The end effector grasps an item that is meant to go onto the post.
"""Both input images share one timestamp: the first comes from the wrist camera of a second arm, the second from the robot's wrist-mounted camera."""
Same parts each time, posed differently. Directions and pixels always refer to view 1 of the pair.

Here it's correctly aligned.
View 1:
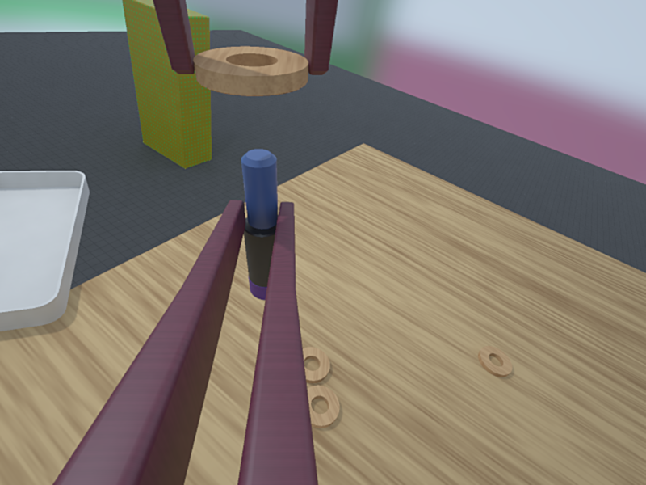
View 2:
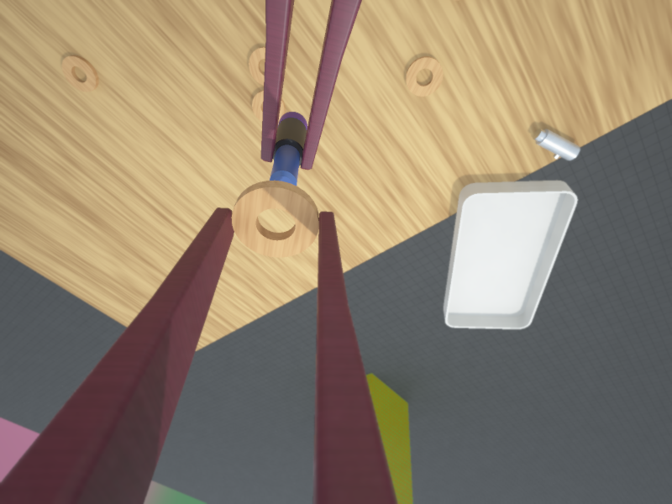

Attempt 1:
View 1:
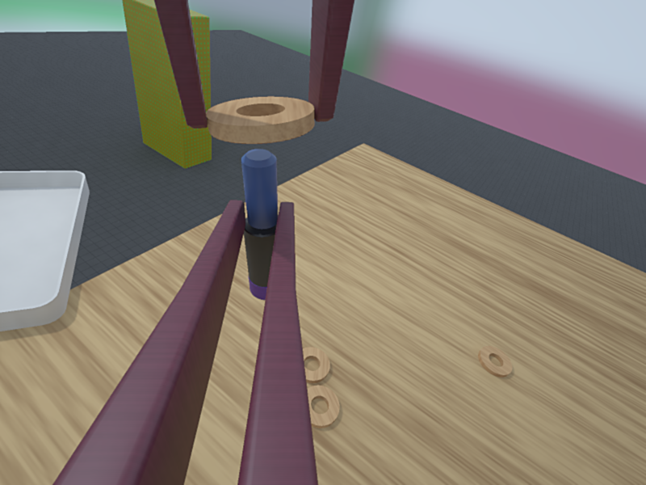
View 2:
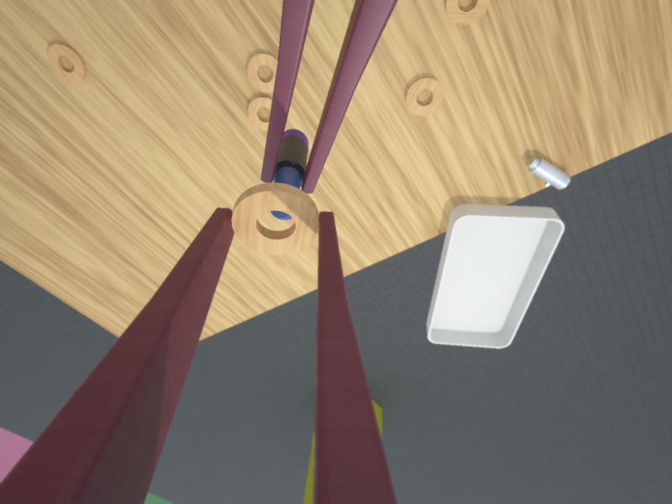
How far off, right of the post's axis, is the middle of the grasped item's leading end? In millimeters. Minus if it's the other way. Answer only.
2.1
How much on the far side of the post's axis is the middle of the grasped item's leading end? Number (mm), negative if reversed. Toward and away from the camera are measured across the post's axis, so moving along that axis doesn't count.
-5.8
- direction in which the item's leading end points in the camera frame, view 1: [0.02, 0.81, 0.58]
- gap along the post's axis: 13.9 mm

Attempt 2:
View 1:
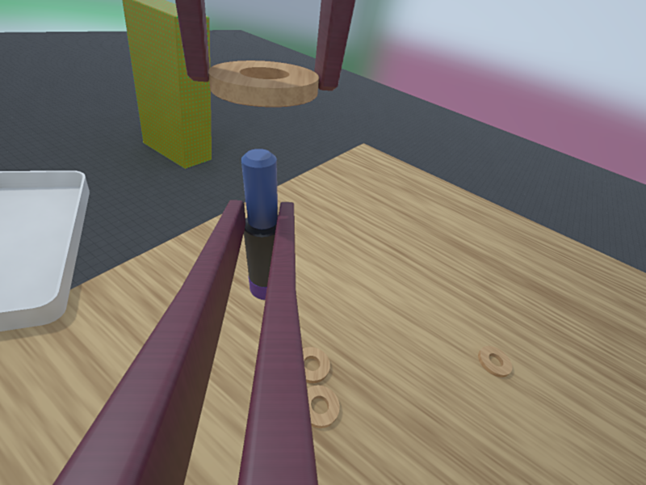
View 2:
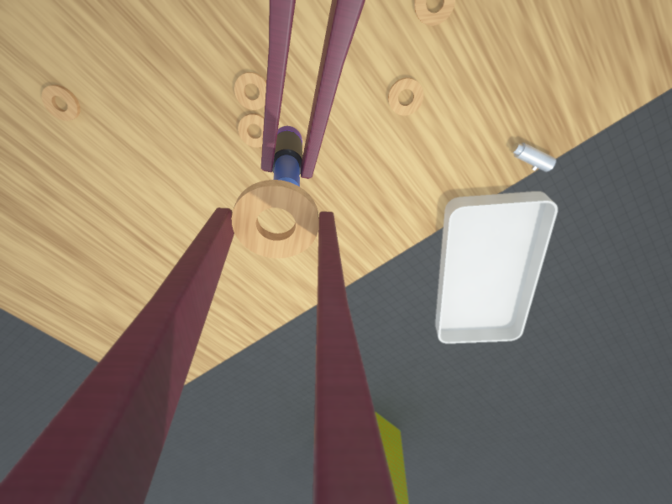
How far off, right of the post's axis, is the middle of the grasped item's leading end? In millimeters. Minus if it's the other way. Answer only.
3.7
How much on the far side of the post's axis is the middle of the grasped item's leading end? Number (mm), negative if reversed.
0.7
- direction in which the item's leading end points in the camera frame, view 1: [-0.08, 0.78, 0.62]
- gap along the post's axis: 24.0 mm
